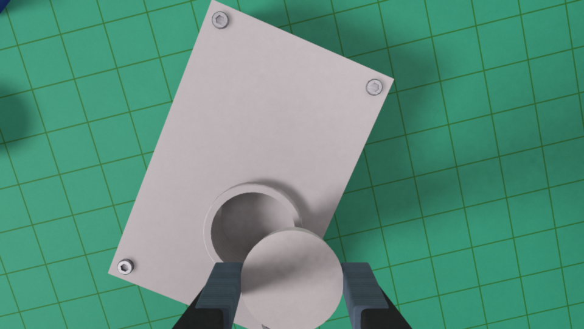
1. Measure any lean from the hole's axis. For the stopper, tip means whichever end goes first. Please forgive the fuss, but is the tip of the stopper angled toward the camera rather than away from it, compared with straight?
No
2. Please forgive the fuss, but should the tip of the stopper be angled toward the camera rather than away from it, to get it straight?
Yes
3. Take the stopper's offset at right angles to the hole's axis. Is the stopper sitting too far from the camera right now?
Yes
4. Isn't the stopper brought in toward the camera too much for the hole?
No
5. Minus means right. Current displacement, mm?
-15.6 mm
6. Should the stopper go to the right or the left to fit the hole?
It should go to the left.
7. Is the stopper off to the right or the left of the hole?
It's off to the right.
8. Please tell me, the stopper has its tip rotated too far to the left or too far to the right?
Too far to the right.
